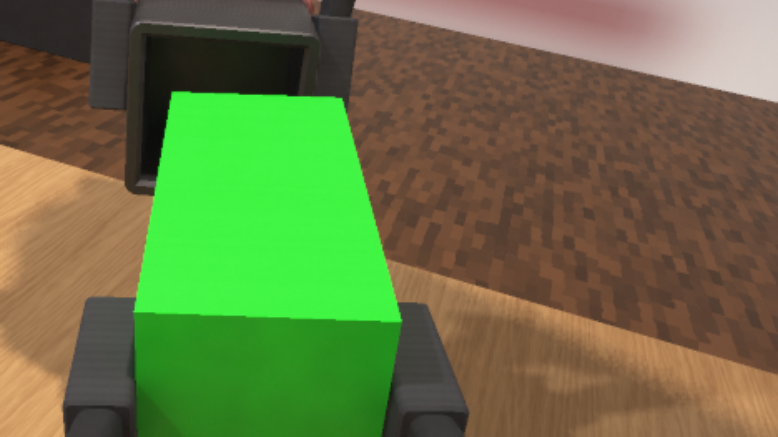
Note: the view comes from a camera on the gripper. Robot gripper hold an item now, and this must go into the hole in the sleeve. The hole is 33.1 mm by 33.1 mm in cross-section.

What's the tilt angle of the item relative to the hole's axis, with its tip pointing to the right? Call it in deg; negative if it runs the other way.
2
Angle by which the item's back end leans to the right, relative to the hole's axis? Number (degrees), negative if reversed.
-2
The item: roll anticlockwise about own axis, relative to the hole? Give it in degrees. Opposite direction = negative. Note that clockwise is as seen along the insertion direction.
3
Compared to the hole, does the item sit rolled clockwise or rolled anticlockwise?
anticlockwise
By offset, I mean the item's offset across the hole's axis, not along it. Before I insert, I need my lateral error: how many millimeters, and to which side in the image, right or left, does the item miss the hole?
6.2 mm, right
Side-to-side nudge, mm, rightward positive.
-6.2 mm
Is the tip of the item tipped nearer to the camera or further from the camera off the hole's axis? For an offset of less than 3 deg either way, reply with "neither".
neither
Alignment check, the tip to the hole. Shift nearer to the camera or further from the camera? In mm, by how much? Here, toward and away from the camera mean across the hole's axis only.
nearer, 4.0 mm
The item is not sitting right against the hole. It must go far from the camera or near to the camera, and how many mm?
Near to the camera, by 4.0 mm.
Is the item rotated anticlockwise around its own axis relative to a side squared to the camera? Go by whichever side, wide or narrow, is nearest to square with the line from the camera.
no
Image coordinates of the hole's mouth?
(219,118)
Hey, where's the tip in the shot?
(252,170)
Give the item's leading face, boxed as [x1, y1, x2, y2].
[171, 92, 341, 242]
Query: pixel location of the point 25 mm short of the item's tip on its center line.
(254,235)
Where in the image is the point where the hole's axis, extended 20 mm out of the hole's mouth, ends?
(220,157)
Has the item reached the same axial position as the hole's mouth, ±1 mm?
no
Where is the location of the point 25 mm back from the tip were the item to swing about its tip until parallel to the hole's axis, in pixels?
(259,232)
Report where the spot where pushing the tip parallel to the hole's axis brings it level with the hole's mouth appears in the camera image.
(248,133)
